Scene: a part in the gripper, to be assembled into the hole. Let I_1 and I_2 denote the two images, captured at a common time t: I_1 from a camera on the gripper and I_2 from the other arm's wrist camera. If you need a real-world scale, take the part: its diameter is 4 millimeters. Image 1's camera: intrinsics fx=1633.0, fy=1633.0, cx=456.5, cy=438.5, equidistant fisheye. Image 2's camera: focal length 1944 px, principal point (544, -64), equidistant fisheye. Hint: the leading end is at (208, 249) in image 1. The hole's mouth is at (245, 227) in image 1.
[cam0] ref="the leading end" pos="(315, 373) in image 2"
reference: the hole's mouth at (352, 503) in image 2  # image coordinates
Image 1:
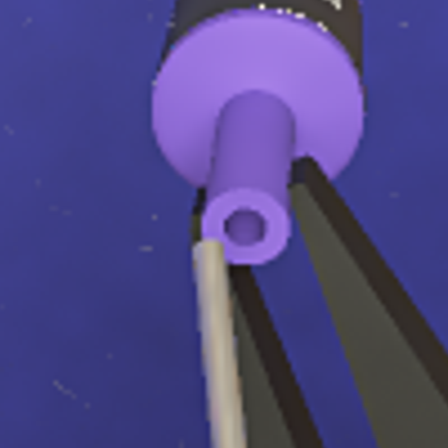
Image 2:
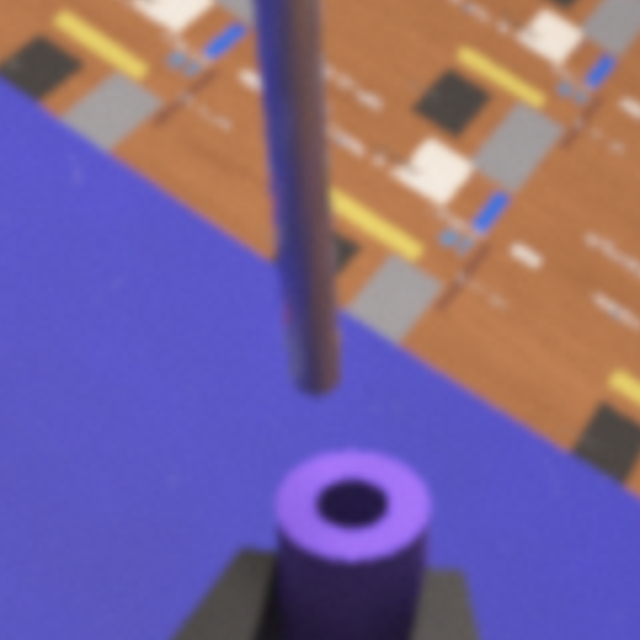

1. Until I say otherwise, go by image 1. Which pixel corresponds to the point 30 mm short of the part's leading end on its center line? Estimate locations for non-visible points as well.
(228, 439)

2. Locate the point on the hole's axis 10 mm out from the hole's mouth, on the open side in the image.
(241, 266)

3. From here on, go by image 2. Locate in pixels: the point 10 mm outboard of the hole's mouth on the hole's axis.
(351, 409)

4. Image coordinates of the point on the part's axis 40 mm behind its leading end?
(289, 34)

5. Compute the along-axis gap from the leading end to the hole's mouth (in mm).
9.9 mm

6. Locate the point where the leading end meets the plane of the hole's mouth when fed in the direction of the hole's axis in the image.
(318, 467)

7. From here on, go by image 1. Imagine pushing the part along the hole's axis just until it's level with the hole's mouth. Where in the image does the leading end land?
(213, 211)

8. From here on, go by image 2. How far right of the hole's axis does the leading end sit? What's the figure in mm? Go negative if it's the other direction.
-2.6

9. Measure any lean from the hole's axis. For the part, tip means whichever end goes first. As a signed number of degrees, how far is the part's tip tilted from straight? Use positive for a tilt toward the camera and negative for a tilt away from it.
-18.8°

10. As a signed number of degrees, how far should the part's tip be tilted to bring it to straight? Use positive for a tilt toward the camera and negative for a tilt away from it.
+18.8°

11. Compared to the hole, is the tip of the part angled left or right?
Right.

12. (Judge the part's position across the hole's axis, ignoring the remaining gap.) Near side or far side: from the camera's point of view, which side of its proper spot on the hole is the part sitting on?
Far side

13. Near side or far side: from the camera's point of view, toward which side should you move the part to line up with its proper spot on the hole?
Near side
